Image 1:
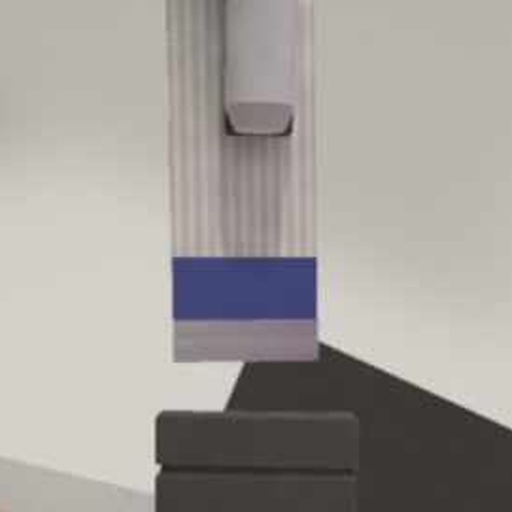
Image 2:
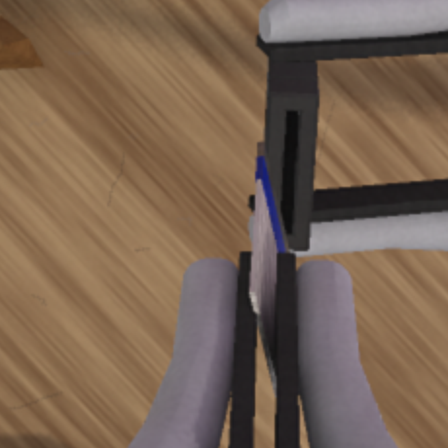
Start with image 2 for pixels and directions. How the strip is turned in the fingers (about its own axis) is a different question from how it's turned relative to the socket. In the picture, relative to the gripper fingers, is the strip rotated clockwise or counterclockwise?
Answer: It's rotated counterclockwise.

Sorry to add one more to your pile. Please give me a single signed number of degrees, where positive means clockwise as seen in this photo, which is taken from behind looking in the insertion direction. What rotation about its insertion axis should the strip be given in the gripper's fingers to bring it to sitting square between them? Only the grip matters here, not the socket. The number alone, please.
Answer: 13

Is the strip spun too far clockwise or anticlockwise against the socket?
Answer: anticlockwise

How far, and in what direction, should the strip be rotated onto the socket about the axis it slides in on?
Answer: 15 degrees clockwise

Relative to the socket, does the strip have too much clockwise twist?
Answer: No.

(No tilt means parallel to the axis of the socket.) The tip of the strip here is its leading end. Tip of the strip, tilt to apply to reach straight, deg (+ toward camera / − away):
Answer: -2°

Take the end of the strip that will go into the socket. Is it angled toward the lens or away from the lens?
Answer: Toward the lens

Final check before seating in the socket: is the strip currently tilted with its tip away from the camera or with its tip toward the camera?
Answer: It is tilted with its tip 2° toward the camera.

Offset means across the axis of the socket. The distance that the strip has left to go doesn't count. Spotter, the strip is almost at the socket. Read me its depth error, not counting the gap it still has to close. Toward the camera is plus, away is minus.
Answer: -1 mm

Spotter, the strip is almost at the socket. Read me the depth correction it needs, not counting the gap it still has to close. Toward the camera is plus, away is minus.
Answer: +1 mm

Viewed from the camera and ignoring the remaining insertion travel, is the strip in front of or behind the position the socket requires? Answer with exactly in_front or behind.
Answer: behind

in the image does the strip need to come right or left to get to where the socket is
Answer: right

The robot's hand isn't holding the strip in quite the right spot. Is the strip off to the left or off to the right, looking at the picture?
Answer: It's off to the left.
